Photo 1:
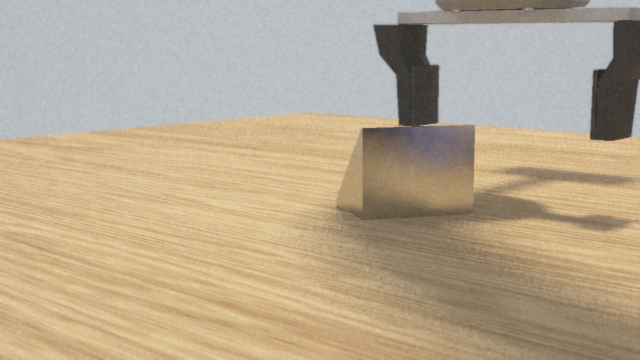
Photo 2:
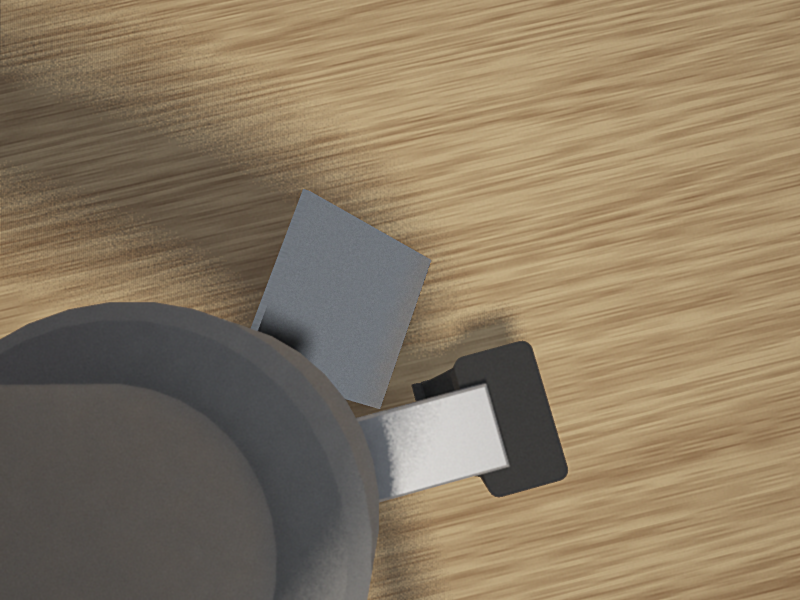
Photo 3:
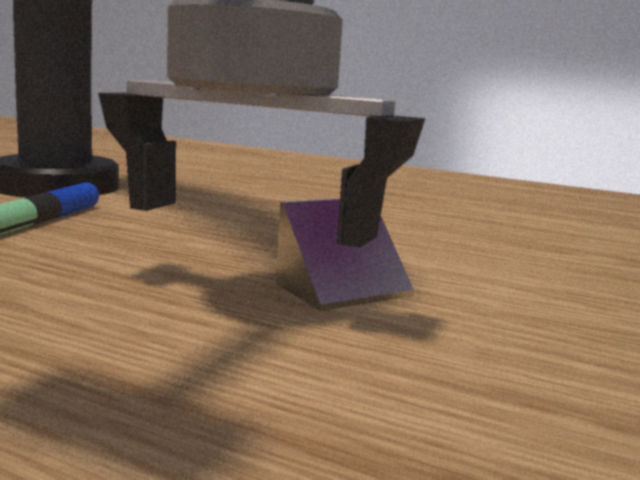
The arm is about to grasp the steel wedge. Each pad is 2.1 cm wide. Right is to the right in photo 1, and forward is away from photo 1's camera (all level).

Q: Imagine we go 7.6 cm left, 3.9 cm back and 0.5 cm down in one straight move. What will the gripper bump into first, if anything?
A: Nothing
